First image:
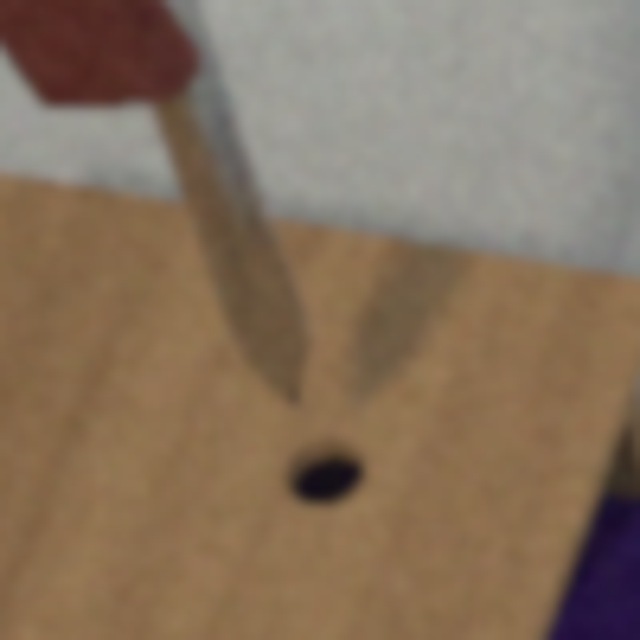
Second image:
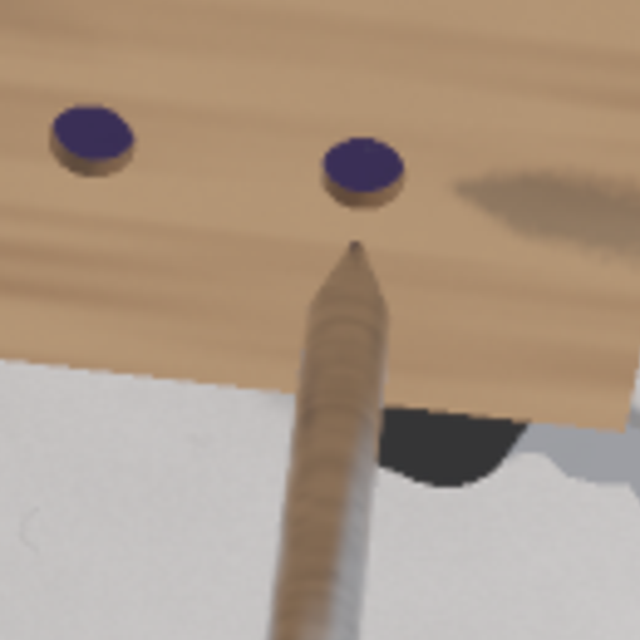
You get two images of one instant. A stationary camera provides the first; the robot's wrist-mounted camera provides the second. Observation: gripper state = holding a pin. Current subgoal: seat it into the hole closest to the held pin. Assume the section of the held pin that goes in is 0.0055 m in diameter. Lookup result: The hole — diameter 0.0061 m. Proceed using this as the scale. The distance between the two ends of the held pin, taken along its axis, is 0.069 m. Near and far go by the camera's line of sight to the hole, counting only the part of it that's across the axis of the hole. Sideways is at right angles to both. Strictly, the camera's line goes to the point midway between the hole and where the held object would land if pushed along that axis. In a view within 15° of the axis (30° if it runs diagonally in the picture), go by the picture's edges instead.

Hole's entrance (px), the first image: (325, 472)
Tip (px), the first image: (294, 401)
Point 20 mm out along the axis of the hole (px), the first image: (277, 319)
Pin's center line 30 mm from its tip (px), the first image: (213, 168)
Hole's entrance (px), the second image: (362, 174)
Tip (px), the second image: (356, 245)
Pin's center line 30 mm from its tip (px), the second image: (324, 535)
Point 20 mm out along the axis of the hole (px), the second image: (349, 349)
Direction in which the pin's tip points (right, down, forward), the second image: [0.06, -0.65, 0.76]
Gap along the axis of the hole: 9 mm
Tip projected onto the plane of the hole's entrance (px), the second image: (362, 166)
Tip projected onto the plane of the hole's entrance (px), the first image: (317, 472)
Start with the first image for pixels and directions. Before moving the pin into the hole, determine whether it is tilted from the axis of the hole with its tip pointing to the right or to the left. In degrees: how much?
Right, 1°
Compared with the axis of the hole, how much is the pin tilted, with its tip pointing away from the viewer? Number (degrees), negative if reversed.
1
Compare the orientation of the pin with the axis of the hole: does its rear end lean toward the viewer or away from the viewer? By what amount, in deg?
Toward, 1°
